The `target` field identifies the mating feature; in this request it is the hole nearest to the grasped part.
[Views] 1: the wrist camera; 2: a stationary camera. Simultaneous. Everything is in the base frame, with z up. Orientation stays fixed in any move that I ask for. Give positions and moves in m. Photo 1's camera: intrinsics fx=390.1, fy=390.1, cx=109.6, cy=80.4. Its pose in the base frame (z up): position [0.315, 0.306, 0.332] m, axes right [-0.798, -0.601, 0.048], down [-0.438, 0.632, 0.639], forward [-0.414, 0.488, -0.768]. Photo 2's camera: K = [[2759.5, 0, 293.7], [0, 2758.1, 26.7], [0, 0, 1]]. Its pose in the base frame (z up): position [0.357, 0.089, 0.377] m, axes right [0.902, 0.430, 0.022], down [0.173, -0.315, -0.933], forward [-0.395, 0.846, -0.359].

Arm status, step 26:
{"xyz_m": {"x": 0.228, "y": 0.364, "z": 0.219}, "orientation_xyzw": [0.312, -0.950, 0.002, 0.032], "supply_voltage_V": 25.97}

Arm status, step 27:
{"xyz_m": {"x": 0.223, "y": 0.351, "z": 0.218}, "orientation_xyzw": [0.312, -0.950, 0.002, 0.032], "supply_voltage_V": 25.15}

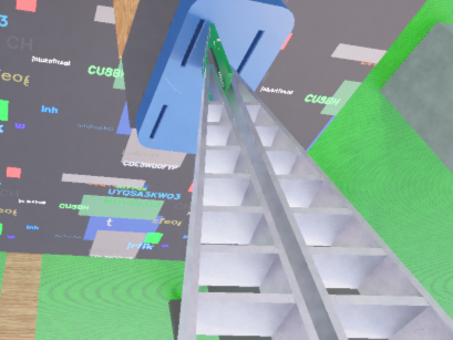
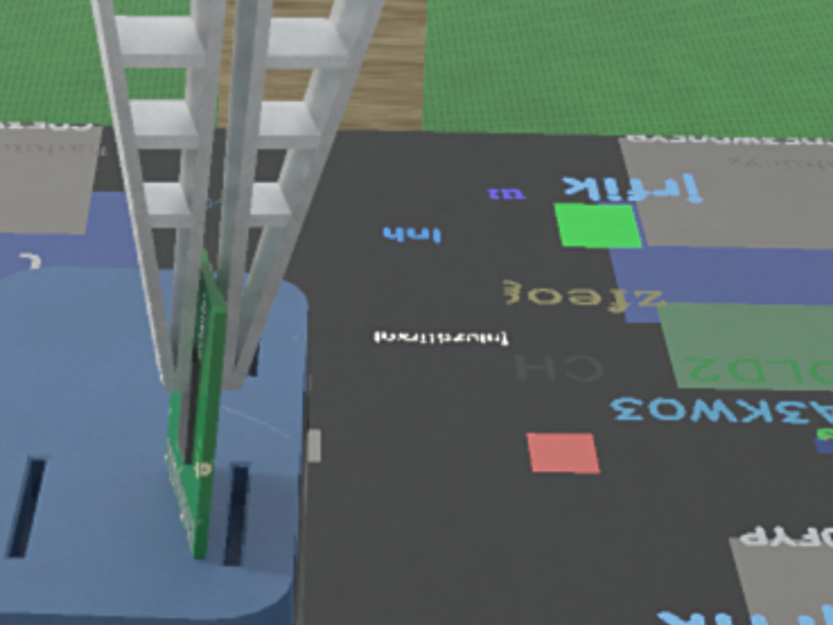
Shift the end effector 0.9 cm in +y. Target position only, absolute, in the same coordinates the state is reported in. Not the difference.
{"x": 0.223, "y": 0.360, "z": 0.218}
